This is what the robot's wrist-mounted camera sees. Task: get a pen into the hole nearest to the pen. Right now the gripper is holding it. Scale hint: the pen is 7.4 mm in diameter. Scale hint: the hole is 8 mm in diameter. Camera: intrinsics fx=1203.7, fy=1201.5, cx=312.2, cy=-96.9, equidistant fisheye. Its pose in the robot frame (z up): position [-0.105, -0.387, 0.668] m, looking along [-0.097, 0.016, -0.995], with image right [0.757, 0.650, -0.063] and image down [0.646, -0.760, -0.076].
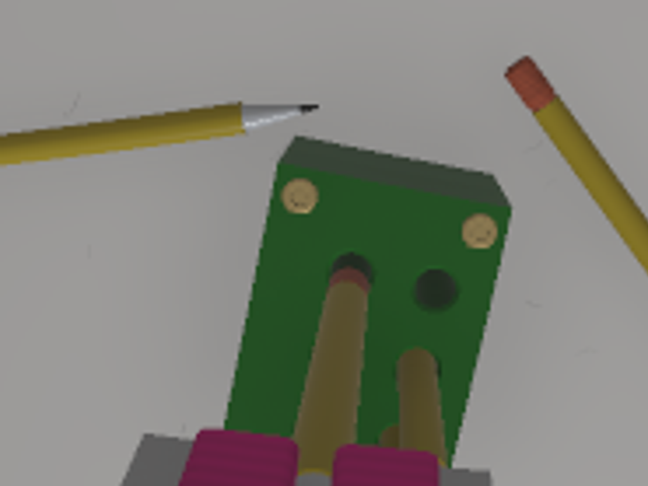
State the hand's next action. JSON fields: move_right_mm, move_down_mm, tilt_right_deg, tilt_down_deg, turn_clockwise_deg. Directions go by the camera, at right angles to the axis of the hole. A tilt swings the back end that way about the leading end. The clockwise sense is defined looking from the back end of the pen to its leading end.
{"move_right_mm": 0.0, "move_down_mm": 0.0, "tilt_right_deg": 0, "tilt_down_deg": 0, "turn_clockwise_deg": 0}
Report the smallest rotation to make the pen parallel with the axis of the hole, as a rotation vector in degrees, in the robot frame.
[0, 0, 0]
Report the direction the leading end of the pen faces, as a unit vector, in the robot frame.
[0.00, 0.00, -1.00]
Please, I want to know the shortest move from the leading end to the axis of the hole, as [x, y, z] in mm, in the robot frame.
[0.0, 0.0, 0.0]
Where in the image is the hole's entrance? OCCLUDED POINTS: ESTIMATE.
(350, 273)
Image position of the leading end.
(349, 286)
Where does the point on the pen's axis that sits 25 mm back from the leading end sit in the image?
(343, 321)
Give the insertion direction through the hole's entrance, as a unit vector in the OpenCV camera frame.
[0.06, 0.08, 1.00]
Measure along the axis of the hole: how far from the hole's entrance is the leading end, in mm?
Can't tell exactly when looking along the axis: probably 0 to 17 mm. A look from the side would settle it.
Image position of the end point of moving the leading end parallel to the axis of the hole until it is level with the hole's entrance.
(350, 272)
